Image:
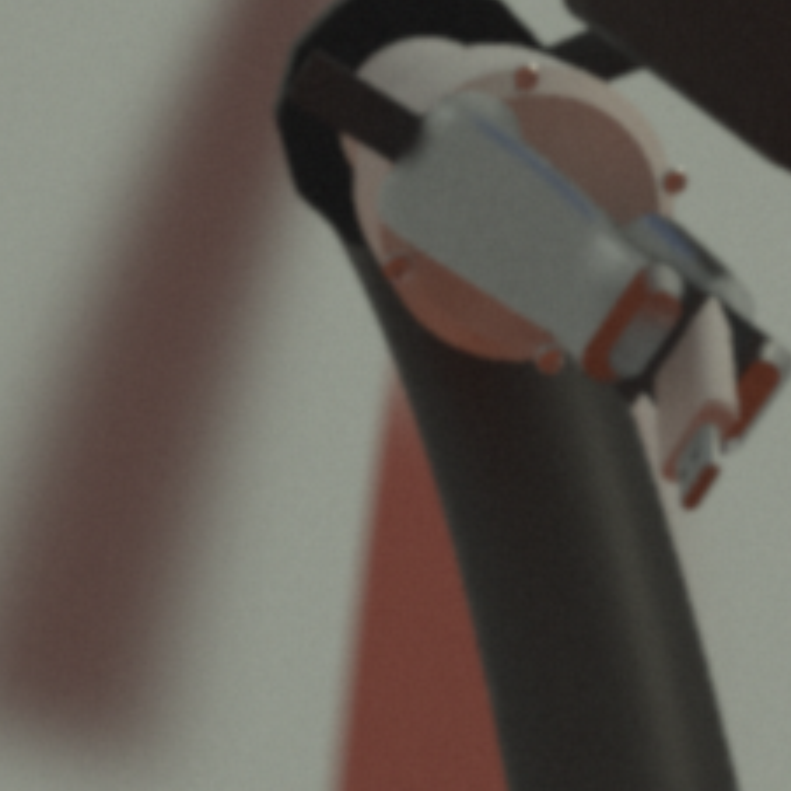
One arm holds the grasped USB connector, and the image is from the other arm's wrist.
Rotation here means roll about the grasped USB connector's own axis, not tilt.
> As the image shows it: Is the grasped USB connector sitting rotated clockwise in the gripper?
no
